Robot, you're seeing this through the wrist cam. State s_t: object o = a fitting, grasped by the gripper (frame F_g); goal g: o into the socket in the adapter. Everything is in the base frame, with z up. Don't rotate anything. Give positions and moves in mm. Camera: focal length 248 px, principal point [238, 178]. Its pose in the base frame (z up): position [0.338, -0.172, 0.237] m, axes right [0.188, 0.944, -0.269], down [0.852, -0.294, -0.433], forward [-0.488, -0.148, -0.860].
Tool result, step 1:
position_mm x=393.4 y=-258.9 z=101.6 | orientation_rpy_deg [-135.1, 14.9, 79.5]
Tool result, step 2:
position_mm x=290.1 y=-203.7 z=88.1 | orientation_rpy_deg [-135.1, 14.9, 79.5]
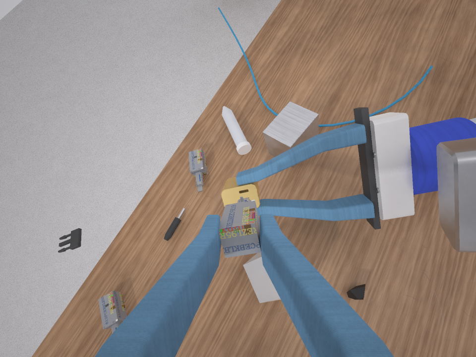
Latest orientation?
[-135.1, 14.9, 79.5]
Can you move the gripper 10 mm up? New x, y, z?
x=290.1 y=-203.7 z=98.1
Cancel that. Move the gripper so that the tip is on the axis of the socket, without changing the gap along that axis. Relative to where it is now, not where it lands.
x=1.5 y=-2.7 z=-1.4
